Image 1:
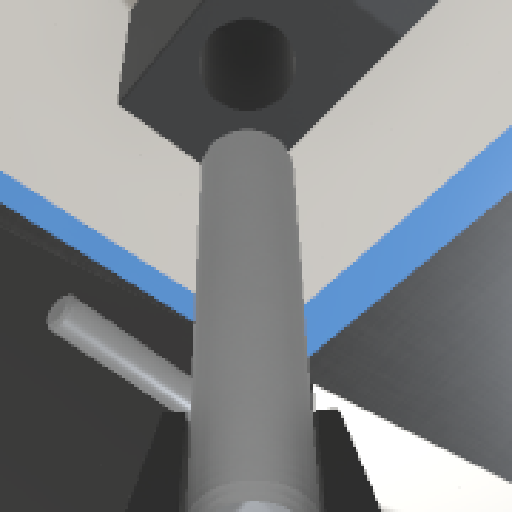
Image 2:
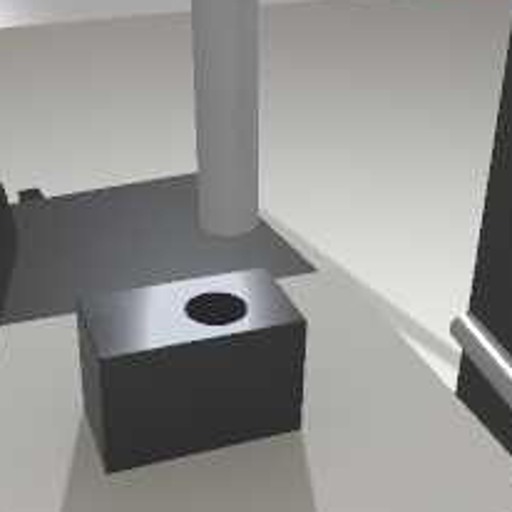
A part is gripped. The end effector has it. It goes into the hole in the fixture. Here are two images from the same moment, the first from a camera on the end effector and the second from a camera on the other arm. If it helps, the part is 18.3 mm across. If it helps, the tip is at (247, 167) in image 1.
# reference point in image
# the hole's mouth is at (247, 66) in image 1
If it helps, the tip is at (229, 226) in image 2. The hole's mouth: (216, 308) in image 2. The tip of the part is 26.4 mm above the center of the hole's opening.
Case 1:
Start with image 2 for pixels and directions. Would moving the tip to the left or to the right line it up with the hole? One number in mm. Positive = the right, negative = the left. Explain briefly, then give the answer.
Tip at (229, 226), hole at (216, 308)
Gap along the axis ≈ 26.4 mm
Pushed straight in, it lands at (228, 298)
Its miss has a component of 11.9 px to the right
Scale that way ≈ 3.11 px/mm
Offset = 11.9 / 3.11 = 3.8 mm
Final answer: -3.8
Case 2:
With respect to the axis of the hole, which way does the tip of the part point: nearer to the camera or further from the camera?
further
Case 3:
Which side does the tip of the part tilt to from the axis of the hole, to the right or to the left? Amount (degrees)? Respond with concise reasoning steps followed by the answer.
Tip at (229, 226)
50 mm back along its center line: (225, 73)
If it were straight, that would be at (230, 70)
The difference has a component of 4.9 px to the left
At about 3.51 px/mm, that's 4.9 / 3.51 = 1.4 mm
Its back end leans asin(1.4 / 50) = 2° that way, so its tip points to the right
Final answer: 2° right
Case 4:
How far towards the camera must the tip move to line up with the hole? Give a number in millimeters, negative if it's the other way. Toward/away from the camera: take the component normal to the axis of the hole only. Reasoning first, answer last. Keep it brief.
Image 2: tip at (229, 226), hole at (216, 308)
Image 1: tip at (247, 167), hole at (247, 66)
Let g be the gap along the axis, d the offset away from image 2's camera, and s the offset to the right in image 2
s ≈ 3.8 mm
In image 2 it looks 25.5 mm out along the axis: 0.85 g + 0.53 d = 25.5
In image 1 it looks -0.4 mm across the axis (right is positive): 0.5 d - 0.87 s = -0.4
Solving: g = 26.4 mm, d = 5.8 mm
Final answer: 5.8
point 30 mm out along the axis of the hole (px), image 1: (248, 146)
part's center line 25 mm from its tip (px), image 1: (248, 240)
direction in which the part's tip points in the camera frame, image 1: [-0.02, -0.73, 0.69]
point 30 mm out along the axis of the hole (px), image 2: (216, 224)
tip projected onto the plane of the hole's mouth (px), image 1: (246, 97)
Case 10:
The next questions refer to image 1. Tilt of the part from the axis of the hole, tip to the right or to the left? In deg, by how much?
0°
